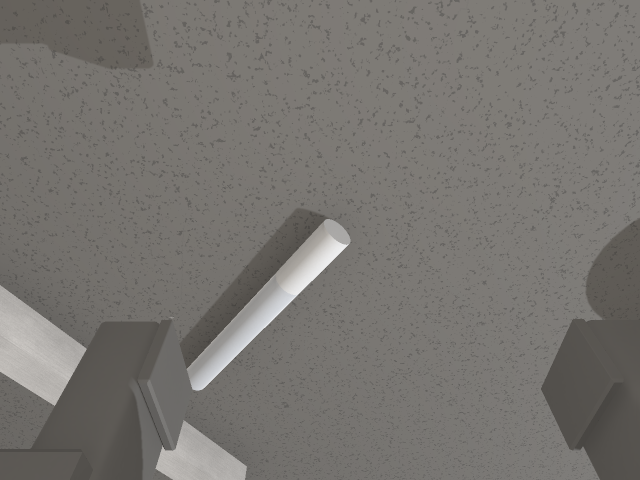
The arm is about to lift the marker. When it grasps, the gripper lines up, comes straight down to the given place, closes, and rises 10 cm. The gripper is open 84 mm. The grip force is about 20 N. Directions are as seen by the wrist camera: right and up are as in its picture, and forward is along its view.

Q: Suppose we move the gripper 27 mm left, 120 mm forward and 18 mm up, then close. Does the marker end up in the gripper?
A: Yes

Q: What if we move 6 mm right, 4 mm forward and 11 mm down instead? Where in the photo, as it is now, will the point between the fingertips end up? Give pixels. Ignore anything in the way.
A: [394, 396]

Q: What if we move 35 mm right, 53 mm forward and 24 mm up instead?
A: [453, 246]

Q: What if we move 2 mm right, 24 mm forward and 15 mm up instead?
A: [364, 279]

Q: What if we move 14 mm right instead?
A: [430, 353]

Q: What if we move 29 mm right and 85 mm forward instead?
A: [415, 302]

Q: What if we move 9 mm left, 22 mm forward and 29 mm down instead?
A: [328, 439]

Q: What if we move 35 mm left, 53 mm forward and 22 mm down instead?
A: [250, 377]
